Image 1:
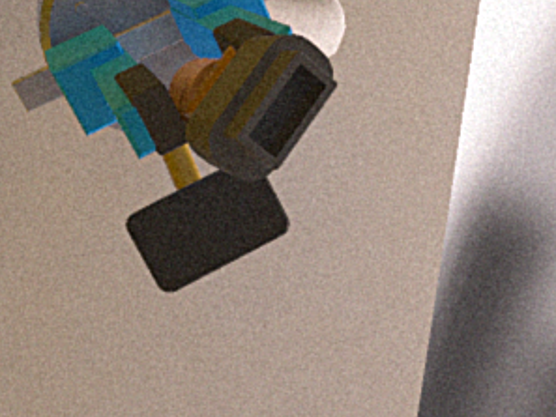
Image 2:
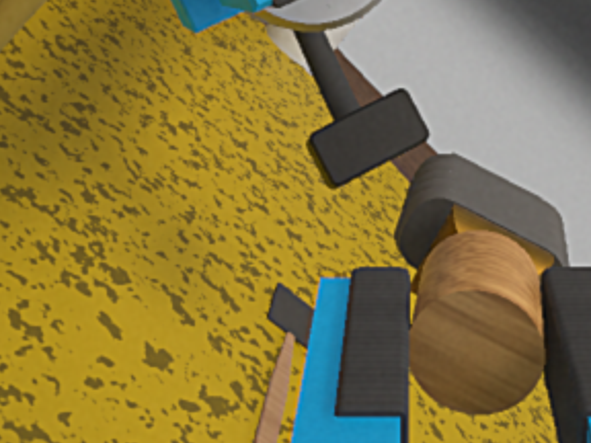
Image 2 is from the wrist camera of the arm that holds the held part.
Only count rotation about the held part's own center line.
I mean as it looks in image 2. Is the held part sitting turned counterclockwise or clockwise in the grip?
clockwise
